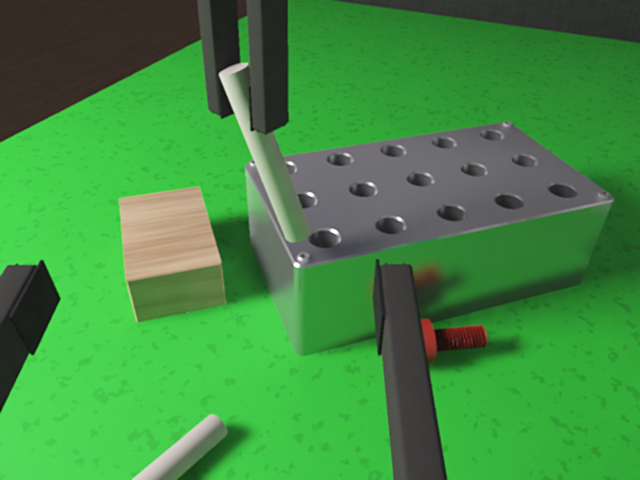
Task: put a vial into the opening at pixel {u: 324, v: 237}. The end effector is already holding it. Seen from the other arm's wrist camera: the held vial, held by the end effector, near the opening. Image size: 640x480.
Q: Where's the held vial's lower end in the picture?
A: x=298, y=235
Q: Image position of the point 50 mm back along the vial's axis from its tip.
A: x=259, y=136
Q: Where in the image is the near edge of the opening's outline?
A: x=324, y=247
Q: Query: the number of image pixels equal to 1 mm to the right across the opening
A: 2.1
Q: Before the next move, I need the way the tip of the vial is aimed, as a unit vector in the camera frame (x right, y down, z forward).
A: [0.29, 0.80, 0.52]
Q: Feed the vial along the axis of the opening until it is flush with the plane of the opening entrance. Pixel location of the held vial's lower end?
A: x=298, y=256
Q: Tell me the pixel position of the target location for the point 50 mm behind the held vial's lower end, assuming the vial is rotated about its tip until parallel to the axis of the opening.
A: x=298, y=135
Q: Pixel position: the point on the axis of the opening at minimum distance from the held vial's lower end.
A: x=325, y=217
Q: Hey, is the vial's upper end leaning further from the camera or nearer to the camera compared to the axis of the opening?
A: Further
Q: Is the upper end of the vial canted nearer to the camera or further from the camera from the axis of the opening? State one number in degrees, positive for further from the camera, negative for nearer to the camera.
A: +5
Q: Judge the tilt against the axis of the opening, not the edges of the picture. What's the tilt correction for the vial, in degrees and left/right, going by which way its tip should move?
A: 18° left
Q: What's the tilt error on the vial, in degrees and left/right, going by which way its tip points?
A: 18° right
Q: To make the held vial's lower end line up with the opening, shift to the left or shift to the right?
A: Right
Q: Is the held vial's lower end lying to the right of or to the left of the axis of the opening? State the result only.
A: Left
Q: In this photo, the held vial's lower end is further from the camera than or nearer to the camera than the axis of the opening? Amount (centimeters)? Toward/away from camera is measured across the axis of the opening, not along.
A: Nearer, 1.44 cm
